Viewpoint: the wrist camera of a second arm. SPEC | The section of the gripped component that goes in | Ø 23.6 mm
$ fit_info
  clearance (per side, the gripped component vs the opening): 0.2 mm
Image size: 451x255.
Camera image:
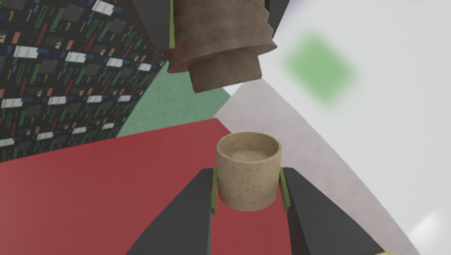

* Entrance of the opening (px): [249, 144]
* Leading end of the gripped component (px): [228, 85]
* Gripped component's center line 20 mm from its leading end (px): [215, 29]
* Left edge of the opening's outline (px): [219, 144]
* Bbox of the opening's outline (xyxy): [219, 132, 278, 160]
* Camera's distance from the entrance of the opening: 9.4 cm
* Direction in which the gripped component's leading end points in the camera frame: [0.22, 0.96, 0.17]
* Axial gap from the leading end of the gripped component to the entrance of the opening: 25.7 mm
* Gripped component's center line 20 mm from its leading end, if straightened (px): [227, 25]
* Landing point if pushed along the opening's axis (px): [229, 153]
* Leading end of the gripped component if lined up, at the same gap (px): [249, 81]
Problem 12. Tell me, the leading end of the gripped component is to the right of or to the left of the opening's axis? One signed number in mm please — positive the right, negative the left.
-7.5
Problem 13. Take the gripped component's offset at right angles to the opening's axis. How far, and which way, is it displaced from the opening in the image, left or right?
7.5 mm left
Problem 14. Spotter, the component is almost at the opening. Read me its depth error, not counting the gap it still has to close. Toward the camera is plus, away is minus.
+6.6 mm
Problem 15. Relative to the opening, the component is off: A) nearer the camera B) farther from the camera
A
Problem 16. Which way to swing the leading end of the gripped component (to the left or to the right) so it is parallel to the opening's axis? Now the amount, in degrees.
12° left
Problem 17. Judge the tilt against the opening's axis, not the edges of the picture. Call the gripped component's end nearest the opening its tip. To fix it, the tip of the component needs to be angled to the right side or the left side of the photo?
It needs to be angled to the left side.
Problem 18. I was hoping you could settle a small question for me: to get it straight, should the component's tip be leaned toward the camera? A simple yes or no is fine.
No
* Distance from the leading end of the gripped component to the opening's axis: 10.0 mm
